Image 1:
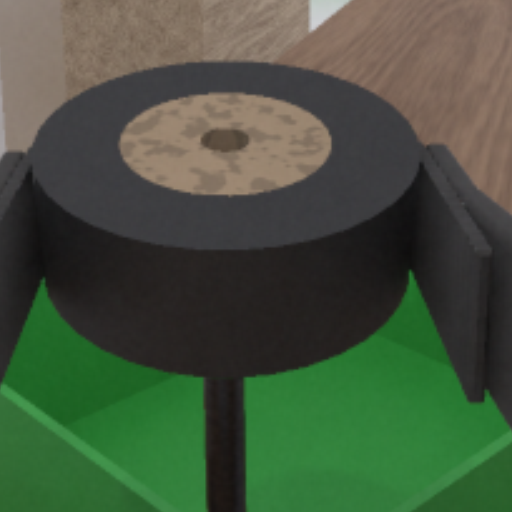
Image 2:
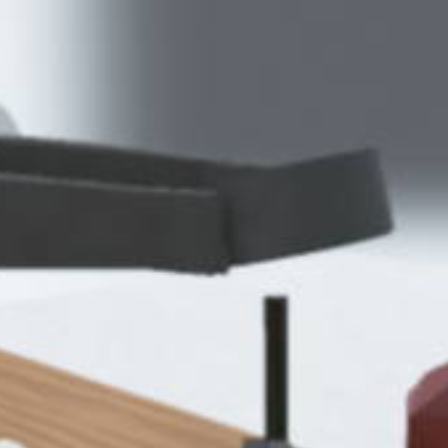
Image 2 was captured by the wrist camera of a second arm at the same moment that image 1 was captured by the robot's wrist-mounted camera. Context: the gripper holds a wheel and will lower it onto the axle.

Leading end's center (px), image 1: x=226, y=259
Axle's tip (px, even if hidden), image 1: x=223, y=332
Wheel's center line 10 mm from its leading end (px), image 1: x=225, y=194
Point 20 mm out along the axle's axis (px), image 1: x=220, y=189
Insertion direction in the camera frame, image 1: [0.02, 0.96, 0.27]
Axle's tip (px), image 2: x=276, y=296
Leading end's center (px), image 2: x=282, y=252
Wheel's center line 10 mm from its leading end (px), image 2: x=273, y=206
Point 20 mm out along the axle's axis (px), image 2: x=275, y=202
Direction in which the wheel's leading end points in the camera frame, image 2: [0.20, 0.98, 0.04]
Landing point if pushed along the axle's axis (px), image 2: x=282, y=297
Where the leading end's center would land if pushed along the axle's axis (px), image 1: x=227, y=325
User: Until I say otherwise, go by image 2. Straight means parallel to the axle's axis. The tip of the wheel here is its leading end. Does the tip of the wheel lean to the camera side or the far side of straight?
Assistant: It leans to the camera side, by 6°.
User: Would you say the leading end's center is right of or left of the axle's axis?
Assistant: Right
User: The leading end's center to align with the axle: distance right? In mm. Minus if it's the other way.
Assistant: -1.4
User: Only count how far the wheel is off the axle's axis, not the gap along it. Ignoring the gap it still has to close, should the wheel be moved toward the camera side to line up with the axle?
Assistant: No
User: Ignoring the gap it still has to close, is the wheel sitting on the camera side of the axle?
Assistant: Yes
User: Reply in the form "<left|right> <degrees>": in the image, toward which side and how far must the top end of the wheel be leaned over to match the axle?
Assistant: right 11
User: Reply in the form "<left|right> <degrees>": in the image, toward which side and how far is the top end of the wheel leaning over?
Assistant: left 11
